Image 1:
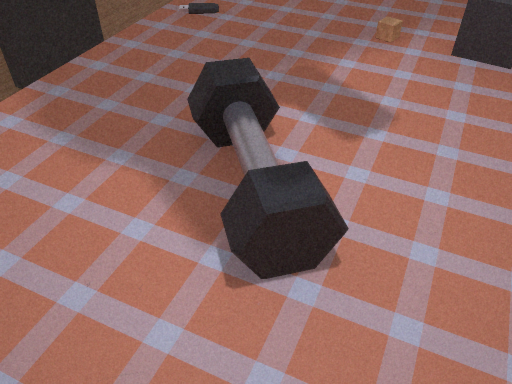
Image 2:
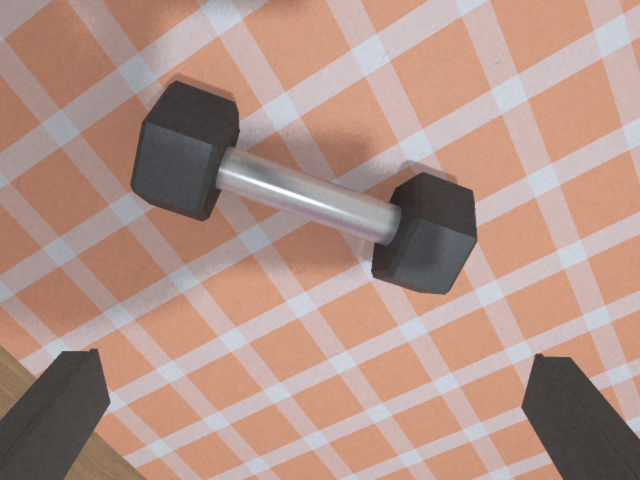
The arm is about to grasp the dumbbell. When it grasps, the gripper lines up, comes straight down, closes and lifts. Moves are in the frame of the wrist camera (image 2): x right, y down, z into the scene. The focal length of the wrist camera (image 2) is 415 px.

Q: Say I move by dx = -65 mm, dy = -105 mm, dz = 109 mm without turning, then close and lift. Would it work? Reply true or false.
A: false

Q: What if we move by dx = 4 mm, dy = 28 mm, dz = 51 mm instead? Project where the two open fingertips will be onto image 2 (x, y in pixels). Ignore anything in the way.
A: (187, 405) and (470, 409)

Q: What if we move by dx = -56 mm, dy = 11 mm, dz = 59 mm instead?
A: (38, 354) and (308, 358)

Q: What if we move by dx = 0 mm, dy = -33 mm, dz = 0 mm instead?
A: (105, 243) and (527, 248)
